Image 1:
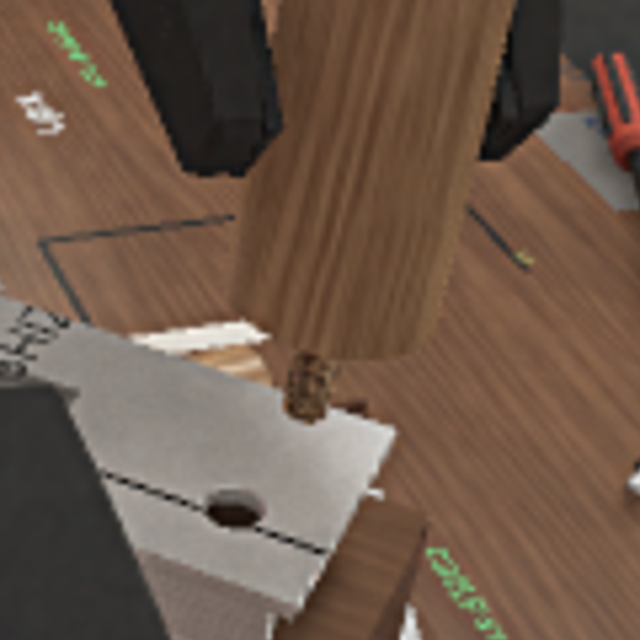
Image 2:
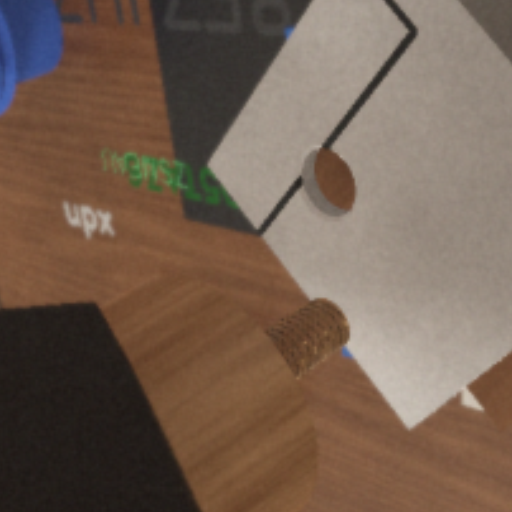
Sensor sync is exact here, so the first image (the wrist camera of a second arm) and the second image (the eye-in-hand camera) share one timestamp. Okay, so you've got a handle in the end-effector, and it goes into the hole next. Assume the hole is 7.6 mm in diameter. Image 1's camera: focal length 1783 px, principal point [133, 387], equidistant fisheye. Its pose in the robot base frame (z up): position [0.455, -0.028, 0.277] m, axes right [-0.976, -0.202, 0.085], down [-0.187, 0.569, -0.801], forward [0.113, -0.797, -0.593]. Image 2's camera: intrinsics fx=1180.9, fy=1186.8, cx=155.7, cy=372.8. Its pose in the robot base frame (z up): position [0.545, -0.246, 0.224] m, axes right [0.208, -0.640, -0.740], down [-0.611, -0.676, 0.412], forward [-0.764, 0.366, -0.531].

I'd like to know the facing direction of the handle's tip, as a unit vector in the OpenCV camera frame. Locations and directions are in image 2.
[0.73, -0.46, 0.51]
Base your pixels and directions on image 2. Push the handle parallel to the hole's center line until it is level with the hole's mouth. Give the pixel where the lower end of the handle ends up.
[379, 292]
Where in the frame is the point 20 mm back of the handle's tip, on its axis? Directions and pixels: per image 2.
[191, 414]
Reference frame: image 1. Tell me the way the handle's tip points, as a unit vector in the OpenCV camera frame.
[-0.13, 0.81, 0.57]
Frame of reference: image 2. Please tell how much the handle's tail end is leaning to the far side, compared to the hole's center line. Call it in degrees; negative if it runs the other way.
1
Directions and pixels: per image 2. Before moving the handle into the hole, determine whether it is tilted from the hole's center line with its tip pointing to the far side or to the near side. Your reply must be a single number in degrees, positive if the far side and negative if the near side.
-1
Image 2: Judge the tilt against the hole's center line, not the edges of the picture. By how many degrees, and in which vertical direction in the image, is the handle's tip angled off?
3° up
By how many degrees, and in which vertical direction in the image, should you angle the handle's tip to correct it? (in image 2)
3° down
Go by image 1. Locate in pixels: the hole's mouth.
[234, 506]
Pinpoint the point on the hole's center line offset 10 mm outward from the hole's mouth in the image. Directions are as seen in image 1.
[243, 442]
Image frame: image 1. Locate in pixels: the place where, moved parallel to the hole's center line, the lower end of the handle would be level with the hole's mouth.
[295, 461]
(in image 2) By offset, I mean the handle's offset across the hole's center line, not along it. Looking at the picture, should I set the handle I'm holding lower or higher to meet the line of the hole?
higher
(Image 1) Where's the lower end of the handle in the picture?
[304, 410]
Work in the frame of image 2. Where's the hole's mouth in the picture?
[325, 184]
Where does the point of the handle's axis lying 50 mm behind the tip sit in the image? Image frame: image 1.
[386, 49]
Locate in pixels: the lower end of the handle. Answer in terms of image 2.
[329, 322]
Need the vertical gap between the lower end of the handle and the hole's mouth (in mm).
8.1 mm
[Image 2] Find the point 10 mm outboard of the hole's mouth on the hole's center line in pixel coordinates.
[260, 216]
